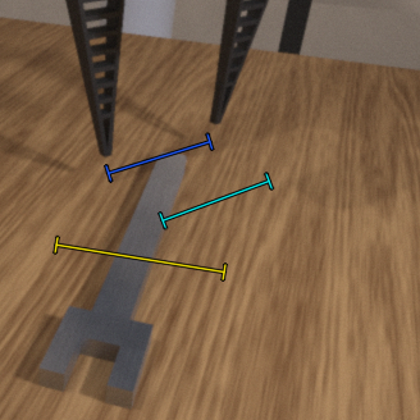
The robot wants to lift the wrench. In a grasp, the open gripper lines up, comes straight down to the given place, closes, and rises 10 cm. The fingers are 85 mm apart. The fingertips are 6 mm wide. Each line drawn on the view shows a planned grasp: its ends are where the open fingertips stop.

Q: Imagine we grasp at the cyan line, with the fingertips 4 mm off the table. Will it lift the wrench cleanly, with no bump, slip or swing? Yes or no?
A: No
